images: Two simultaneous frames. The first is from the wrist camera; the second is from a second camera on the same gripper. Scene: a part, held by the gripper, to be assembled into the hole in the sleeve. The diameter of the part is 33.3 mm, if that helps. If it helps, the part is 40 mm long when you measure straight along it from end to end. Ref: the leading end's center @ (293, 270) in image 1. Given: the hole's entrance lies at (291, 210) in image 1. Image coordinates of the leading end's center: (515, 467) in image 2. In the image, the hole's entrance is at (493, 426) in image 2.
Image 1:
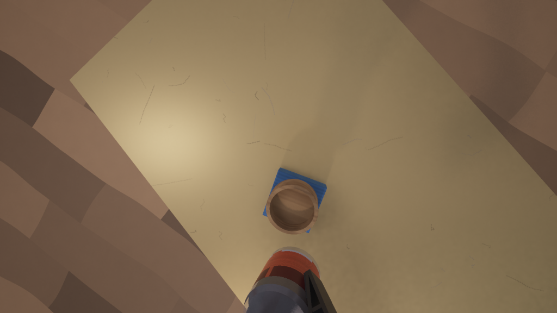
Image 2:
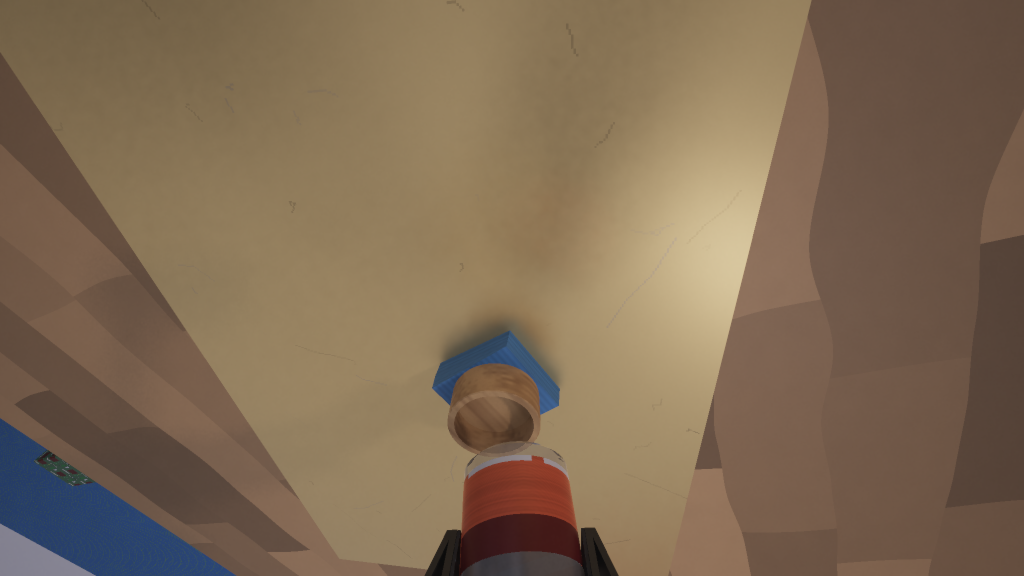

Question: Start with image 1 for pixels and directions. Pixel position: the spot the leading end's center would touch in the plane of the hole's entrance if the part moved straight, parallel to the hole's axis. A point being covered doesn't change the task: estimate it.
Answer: (297, 239)
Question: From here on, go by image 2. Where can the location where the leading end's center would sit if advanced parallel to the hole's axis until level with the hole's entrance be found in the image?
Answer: (516, 387)
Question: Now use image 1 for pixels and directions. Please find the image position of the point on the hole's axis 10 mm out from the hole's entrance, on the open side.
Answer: (290, 215)
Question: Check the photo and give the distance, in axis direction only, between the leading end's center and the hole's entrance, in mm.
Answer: 37.9
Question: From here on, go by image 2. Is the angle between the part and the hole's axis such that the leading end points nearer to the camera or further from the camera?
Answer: nearer
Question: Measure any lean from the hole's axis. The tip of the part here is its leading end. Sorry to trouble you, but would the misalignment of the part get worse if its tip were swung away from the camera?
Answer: No
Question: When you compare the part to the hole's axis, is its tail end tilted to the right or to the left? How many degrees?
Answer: 4 deg right
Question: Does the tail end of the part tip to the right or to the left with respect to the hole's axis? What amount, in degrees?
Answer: 4 deg right
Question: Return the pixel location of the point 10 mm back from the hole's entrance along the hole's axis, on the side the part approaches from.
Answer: (492, 444)
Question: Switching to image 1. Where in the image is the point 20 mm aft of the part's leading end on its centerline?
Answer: (286, 292)
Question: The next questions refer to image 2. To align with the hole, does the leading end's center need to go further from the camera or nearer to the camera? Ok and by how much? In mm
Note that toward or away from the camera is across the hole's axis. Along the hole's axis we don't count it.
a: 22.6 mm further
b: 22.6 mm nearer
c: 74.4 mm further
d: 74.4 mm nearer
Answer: a
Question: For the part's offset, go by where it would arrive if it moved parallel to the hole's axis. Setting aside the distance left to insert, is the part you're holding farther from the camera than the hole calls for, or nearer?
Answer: Nearer
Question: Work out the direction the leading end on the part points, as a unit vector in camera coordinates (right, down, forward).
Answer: [-0.05, -0.58, 0.81]
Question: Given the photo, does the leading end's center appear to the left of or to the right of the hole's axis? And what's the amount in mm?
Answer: 8.7 mm right
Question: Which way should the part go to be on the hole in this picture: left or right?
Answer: left
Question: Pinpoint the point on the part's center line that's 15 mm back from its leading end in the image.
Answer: (518, 514)
